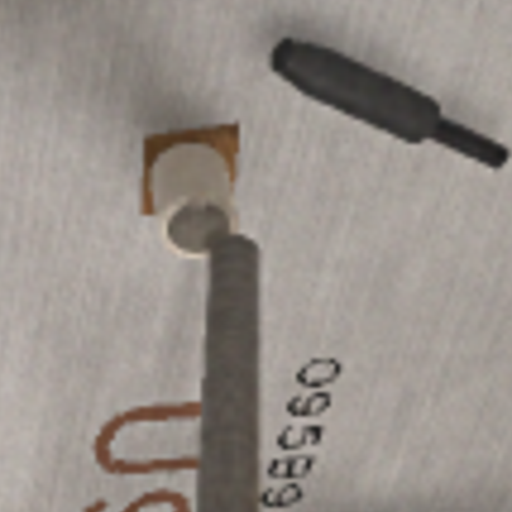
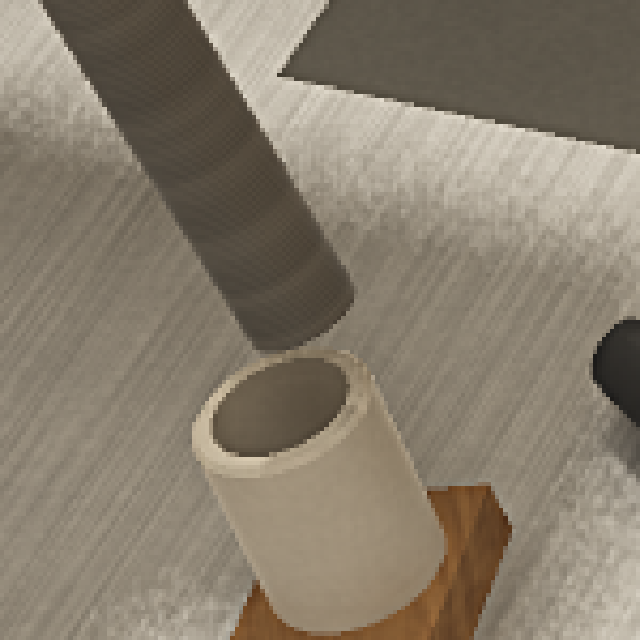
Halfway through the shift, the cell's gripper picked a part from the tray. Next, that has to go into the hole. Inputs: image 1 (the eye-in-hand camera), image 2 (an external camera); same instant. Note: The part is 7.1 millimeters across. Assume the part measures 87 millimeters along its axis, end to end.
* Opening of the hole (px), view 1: [198, 227]
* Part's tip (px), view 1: [234, 256]
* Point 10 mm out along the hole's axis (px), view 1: [206, 270]
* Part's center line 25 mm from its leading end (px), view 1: [231, 366]
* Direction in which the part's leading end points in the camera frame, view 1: [0.14, -0.51, 0.85]
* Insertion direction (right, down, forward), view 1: [0.00, -0.55, 0.83]
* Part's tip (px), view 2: [302, 313]
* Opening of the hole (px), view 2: [279, 407]
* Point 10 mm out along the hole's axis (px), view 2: [218, 279]
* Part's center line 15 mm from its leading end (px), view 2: [179, 110]
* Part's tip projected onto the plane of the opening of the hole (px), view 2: [343, 400]
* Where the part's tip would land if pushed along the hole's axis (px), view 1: [228, 227]

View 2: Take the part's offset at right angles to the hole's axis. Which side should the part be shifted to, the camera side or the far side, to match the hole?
The far side, 2.2 mm.

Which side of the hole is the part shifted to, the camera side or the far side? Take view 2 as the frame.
The camera side, 2.2 mm.

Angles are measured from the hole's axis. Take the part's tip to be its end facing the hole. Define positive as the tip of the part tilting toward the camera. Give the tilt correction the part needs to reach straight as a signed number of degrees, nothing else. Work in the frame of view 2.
-7

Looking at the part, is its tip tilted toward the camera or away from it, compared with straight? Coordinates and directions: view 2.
toward

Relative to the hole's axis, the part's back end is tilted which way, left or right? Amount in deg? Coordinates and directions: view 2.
5 degrees left

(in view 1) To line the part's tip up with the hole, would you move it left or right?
Left

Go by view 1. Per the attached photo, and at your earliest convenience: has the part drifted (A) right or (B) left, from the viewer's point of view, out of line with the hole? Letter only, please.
A

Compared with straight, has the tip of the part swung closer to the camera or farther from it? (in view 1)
farther

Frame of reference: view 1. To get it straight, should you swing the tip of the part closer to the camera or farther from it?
closer
